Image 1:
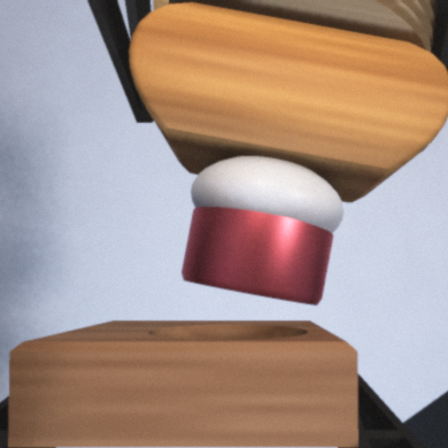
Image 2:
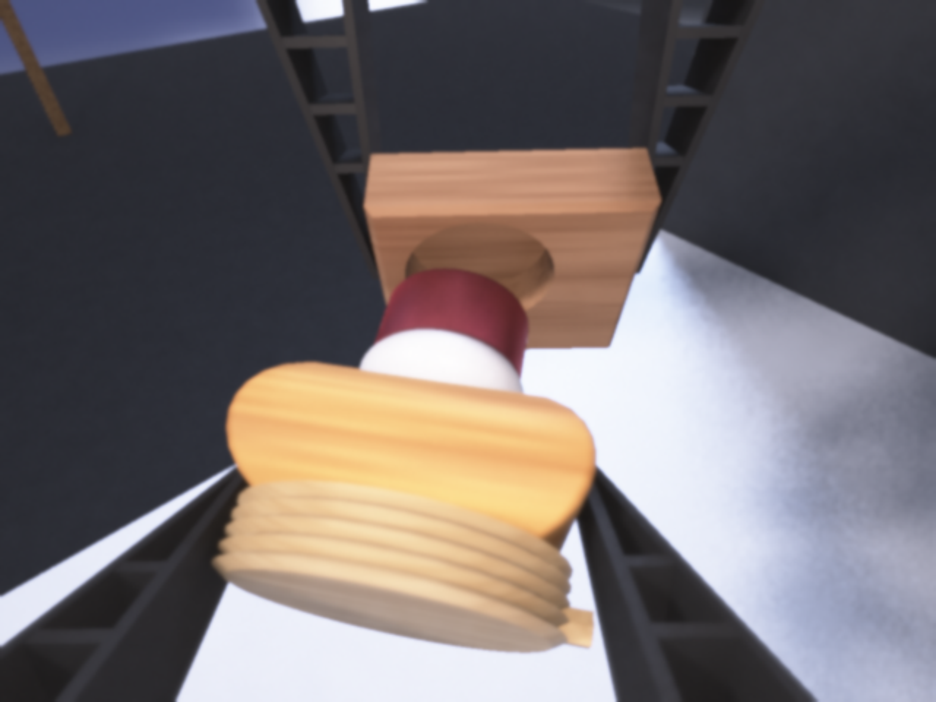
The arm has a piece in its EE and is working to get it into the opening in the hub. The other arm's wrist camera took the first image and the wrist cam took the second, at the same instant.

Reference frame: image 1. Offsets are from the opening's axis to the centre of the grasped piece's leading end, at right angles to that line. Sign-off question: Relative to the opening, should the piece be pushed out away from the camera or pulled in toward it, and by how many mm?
In toward the camera, 3 mm
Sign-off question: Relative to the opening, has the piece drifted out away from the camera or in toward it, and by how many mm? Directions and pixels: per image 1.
Out away from the camera, 3 mm
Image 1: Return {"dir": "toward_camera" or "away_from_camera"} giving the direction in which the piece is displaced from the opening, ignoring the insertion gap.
{"dir": "away_from_camera"}
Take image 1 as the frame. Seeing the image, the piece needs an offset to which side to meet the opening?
The left
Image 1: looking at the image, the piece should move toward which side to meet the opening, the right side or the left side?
the left side
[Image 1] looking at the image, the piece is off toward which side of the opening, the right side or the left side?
the right side
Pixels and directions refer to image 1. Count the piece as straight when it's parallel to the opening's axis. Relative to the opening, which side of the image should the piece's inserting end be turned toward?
Right
